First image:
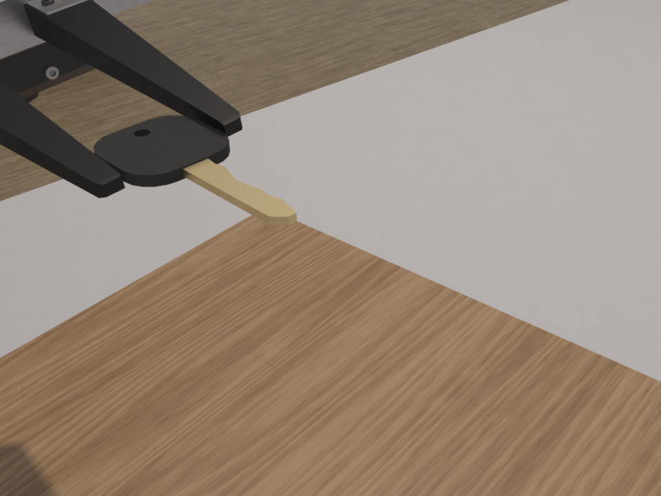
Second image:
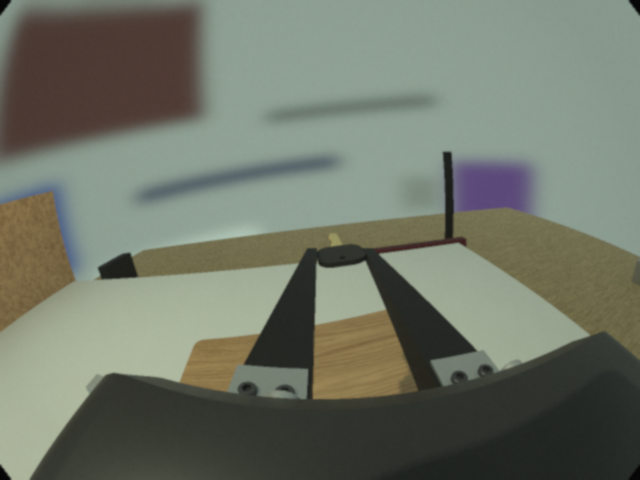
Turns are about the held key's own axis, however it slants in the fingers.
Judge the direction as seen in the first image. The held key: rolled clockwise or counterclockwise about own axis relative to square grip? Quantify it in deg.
Clockwise, 7 deg
